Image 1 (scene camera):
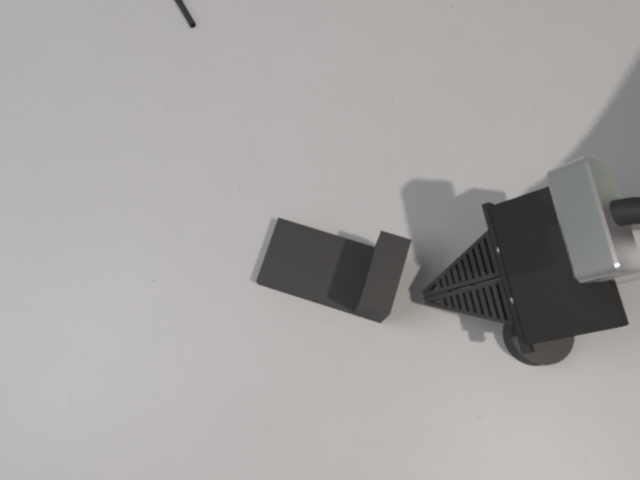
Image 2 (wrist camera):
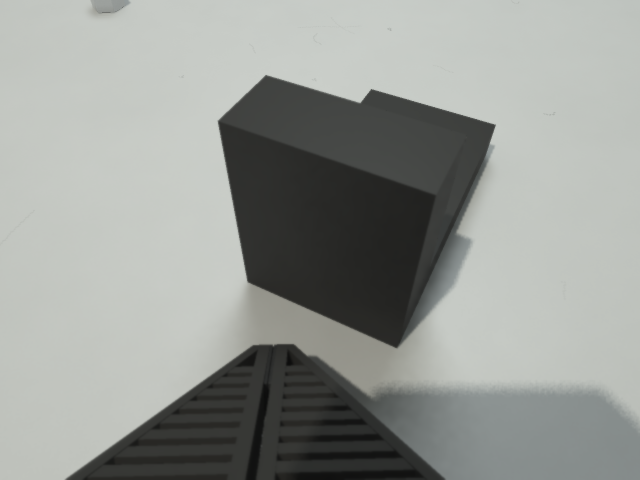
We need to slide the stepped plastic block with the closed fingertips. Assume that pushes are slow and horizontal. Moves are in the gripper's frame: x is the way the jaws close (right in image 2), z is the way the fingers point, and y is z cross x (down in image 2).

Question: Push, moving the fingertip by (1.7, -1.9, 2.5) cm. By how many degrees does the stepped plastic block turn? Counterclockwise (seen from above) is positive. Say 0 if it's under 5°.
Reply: 0

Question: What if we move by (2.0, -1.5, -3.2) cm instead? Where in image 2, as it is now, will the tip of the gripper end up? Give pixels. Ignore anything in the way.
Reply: (368, 361)
